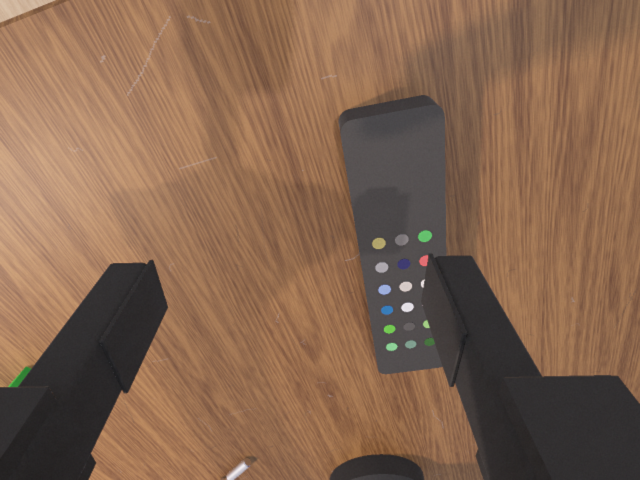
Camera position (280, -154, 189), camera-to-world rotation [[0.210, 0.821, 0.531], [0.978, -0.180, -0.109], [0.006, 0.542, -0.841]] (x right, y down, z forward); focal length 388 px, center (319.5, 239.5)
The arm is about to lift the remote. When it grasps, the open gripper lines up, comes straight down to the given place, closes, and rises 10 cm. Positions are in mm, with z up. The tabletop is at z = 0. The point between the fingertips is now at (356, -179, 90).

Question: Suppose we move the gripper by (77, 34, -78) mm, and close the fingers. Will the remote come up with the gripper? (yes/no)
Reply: yes

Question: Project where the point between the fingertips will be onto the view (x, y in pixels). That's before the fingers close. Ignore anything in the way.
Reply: (388, 287)

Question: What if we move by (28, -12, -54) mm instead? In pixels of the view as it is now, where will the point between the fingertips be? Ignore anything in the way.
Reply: (289, 258)

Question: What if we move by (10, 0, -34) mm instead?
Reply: (303, 247)
